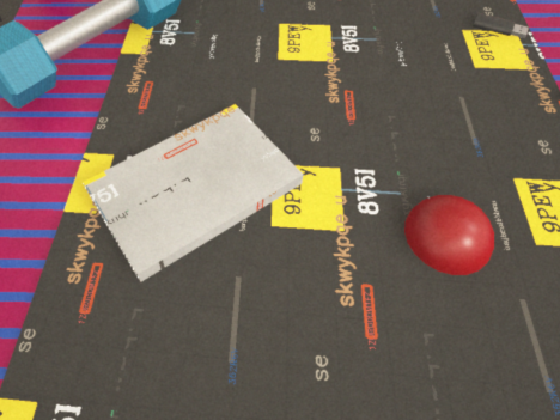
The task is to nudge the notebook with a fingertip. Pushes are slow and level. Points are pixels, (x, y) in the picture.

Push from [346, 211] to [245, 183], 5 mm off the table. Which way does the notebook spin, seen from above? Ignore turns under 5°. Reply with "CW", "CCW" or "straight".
CCW
